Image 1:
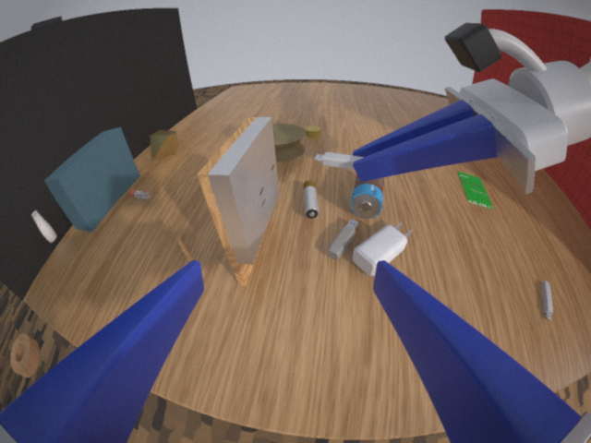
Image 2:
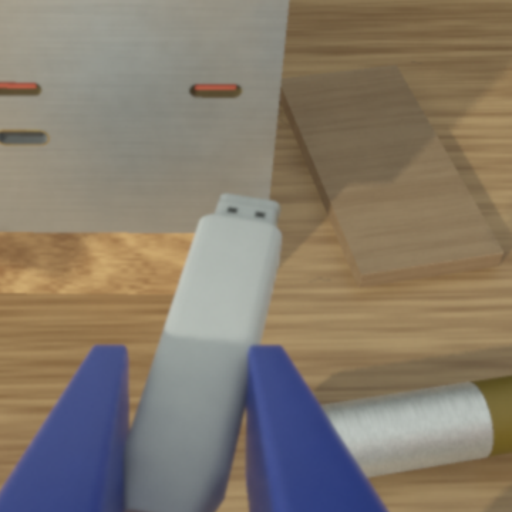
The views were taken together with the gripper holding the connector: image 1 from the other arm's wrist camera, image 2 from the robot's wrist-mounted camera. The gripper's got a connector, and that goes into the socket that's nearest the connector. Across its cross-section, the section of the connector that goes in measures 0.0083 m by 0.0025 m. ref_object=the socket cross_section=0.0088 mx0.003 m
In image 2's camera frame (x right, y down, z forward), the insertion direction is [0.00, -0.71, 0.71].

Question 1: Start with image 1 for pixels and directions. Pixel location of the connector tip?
(316, 157)
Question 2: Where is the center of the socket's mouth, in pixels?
(273, 167)
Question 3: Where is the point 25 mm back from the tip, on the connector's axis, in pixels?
(347, 161)
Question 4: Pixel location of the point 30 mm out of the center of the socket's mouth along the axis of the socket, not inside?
(309, 169)
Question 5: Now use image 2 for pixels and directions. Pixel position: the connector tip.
(250, 202)
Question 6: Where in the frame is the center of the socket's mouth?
(215, 90)
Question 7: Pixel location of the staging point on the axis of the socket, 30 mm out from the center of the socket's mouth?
(220, 224)
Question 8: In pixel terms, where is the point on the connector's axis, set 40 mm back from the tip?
(179, 457)
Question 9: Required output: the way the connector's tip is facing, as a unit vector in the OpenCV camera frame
[0.23, -0.64, 0.73]
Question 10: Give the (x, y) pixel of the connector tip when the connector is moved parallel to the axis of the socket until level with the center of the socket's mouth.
(240, 45)
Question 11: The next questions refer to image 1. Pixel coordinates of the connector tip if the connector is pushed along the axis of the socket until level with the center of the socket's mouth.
(273, 155)
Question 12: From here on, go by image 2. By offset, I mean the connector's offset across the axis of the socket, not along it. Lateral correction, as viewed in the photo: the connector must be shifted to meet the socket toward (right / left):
Left
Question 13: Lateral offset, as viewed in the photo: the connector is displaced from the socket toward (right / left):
Right
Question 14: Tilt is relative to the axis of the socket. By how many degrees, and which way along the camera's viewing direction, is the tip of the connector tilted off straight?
5° away from the camera
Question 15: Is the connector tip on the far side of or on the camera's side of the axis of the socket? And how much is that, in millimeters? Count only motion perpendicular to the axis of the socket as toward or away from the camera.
camera's side, 9.0 mm
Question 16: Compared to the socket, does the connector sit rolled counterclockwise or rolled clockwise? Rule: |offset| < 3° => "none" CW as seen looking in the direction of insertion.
none
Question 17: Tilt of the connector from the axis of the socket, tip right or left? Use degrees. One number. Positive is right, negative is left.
+13
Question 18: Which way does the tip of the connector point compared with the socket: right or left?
Right
